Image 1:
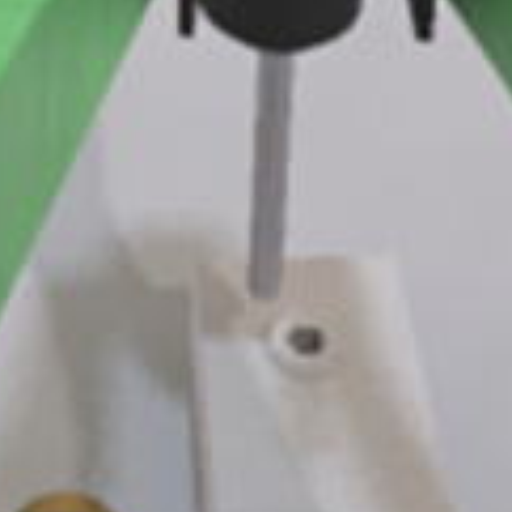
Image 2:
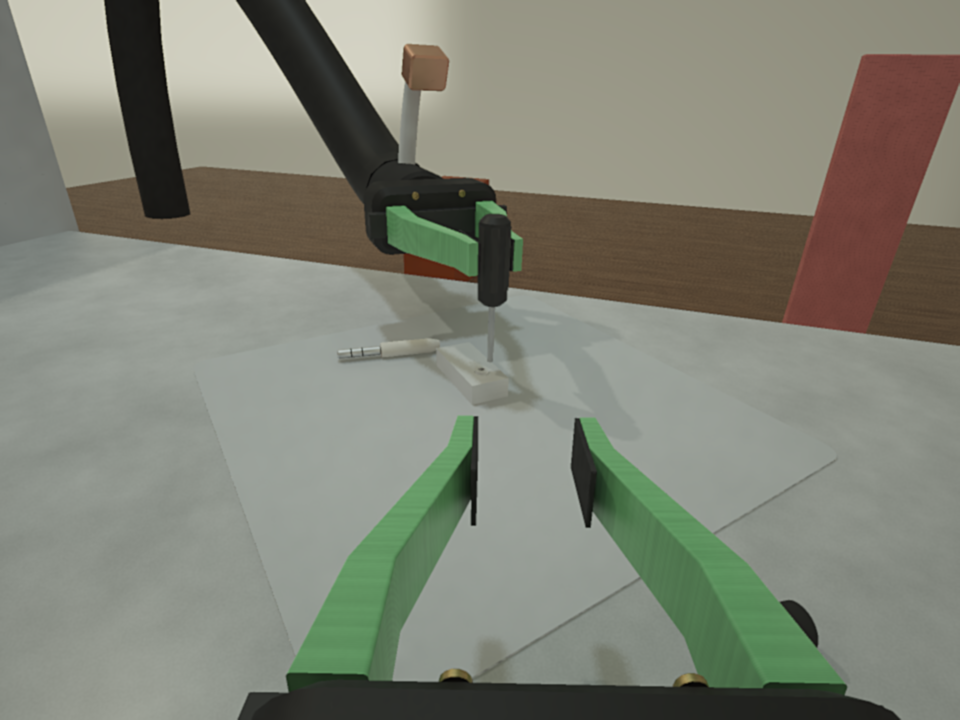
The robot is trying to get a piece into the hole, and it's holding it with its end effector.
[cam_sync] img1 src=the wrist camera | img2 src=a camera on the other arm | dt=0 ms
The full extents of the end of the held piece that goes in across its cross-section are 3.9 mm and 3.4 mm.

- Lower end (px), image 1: (264, 290)
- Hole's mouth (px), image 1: (306, 339)
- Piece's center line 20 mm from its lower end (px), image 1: (271, 152)
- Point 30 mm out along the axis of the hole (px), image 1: (318, 131)
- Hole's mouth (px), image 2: (481, 369)
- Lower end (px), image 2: (490, 361)
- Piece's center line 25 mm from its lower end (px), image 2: (491, 324)
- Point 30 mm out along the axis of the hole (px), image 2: (482, 324)
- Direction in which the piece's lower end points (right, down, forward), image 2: [-0.02, 0.89, 0.45]
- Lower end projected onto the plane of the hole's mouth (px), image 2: (489, 369)
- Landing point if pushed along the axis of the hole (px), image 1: (262, 326)

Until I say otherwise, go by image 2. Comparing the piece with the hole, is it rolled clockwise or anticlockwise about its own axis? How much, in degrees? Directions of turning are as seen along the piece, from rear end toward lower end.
Unclear from this view: probably between 20° clockwise and 16° anticlockwise. I'd look again from closer, or from another side.

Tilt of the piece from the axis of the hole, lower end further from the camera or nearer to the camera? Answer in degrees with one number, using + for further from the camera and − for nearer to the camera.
0

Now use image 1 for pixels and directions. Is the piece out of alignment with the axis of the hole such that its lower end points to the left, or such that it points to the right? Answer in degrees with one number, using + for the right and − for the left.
0
